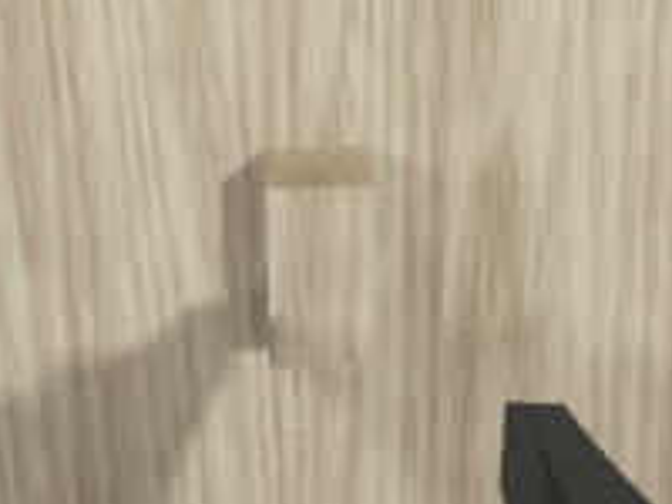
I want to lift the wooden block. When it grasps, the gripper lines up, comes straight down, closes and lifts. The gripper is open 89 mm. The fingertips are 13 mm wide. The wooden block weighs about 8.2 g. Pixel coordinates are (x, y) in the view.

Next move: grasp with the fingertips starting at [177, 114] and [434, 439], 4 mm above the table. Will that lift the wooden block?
Yes.
